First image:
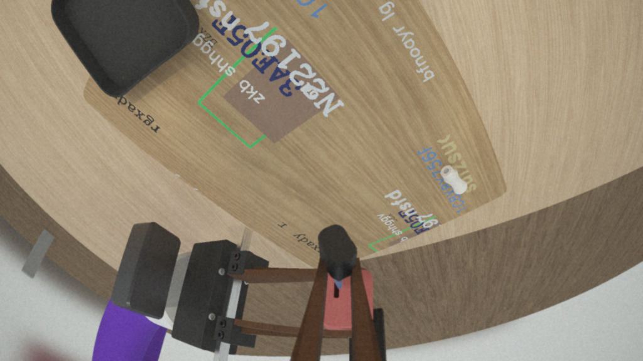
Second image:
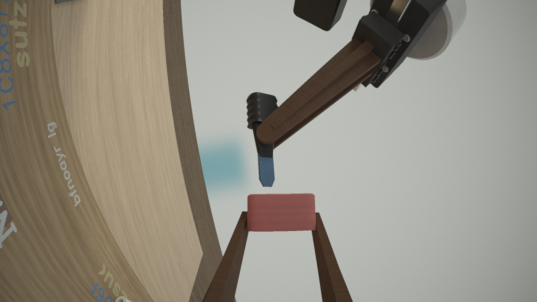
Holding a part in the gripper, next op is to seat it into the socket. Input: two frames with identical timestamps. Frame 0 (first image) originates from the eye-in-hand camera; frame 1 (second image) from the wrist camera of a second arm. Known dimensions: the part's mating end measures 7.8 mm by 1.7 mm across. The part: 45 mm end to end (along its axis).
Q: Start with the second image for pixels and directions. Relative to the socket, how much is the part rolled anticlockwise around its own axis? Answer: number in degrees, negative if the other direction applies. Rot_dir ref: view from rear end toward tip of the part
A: 28.7

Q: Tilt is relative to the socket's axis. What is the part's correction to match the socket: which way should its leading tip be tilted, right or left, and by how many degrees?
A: Left, 3.4 degrees

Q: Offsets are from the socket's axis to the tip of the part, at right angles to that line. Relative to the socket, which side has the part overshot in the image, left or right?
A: Left

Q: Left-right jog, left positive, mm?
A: -2 mm

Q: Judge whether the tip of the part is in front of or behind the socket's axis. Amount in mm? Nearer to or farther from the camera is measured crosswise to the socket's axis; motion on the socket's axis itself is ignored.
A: 0 mm

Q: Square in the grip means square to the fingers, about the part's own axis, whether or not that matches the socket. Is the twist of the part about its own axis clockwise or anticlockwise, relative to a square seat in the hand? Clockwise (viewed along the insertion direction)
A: Anticlockwise
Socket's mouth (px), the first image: (336, 289)
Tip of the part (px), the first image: (336, 284)
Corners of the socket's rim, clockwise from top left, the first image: (334, 281), (339, 281), (338, 298), (333, 297)
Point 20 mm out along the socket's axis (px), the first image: (336, 278)
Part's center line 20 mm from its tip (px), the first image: (337, 269)
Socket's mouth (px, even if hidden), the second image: (271, 195)
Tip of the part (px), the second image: (267, 186)
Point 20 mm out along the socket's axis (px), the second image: (271, 152)
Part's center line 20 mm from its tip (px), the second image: (264, 144)
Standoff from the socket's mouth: 4 mm
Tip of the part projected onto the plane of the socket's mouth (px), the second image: (267, 195)
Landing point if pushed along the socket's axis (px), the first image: (336, 285)
